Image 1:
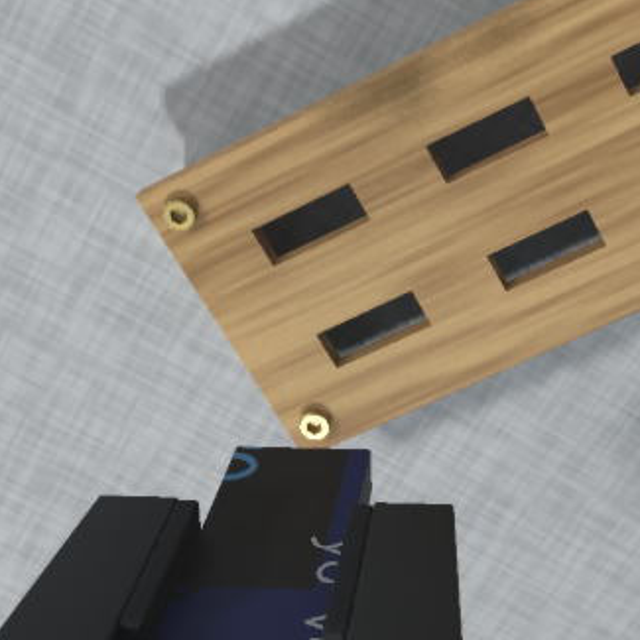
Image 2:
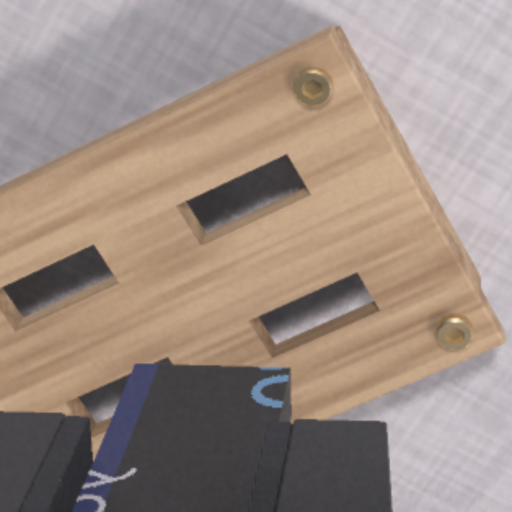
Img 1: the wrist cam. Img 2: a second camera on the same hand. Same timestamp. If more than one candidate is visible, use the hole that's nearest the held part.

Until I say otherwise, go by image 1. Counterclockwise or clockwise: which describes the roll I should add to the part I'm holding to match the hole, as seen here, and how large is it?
Counterclockwise, 28°.
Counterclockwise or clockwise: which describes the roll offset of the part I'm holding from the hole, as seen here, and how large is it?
Clockwise, 28°.
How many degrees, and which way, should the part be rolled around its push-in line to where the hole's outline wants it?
28° counterclockwise.
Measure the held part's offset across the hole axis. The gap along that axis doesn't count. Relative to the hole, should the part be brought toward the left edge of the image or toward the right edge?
It should be brought toward the right edge.
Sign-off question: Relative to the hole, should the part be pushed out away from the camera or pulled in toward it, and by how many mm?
Out away from the camera, 0.9 mm
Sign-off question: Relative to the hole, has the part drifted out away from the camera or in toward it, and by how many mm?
In toward the camera, 0.9 mm
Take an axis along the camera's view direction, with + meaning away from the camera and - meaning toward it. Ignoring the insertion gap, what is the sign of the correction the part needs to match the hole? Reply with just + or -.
+
